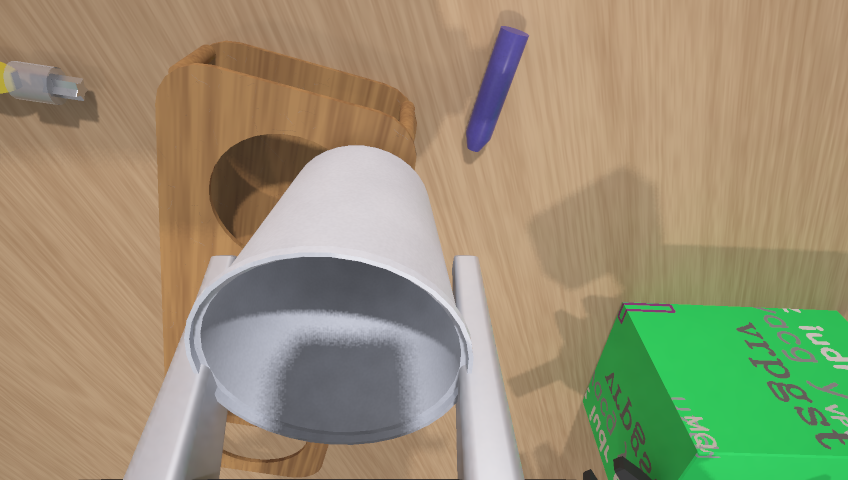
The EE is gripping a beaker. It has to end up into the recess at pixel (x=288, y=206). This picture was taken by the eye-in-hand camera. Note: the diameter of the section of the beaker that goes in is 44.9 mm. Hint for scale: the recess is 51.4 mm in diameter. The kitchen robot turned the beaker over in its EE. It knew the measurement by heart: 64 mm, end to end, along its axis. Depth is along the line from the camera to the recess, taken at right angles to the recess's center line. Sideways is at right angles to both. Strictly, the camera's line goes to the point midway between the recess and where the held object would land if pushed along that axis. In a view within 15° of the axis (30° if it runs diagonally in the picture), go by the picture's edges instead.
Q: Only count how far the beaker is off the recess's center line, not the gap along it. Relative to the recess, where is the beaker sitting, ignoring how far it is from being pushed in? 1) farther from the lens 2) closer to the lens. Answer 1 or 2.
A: 2
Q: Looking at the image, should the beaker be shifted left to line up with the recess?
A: Yes
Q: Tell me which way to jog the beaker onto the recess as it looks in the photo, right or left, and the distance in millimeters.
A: Left, 22.4 millimeters
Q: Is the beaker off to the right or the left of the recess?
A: It's off to the right.
